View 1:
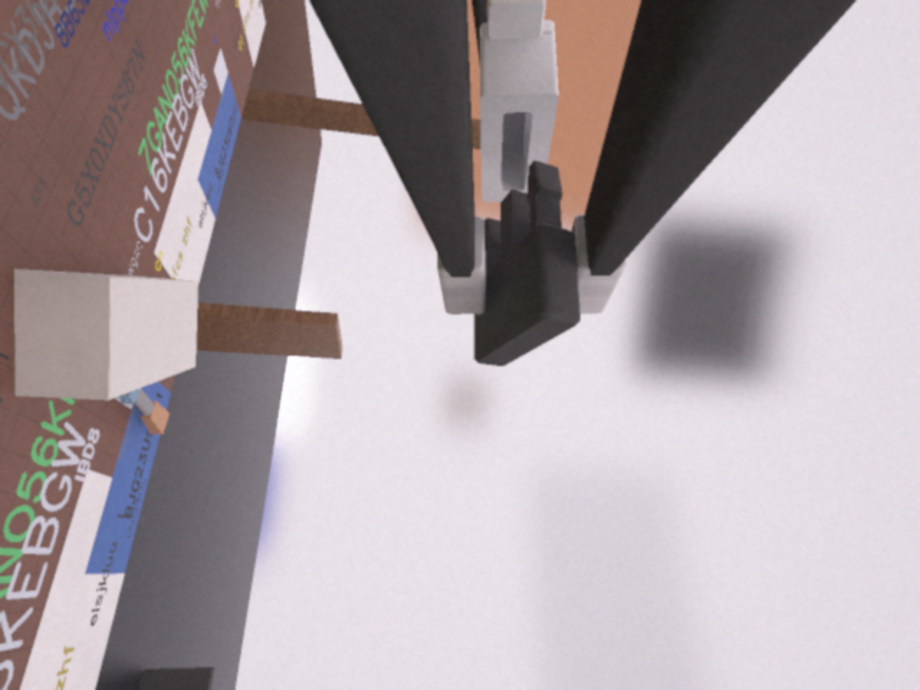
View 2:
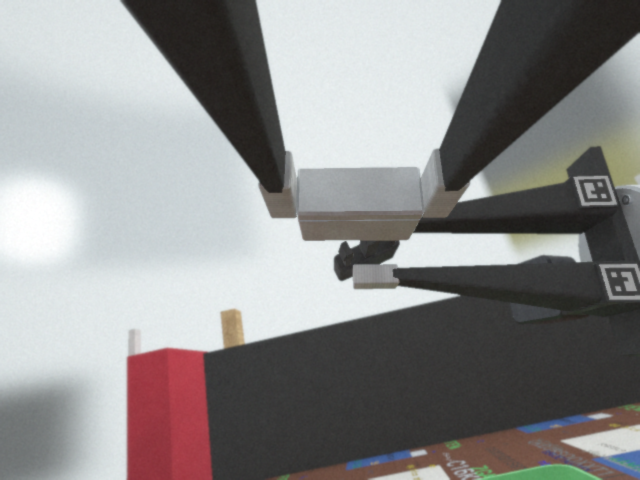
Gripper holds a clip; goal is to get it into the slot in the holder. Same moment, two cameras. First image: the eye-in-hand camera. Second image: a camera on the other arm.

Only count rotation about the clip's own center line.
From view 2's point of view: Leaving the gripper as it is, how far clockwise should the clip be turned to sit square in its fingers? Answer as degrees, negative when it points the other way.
25
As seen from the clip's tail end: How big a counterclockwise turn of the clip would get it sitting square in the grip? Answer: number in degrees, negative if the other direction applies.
25
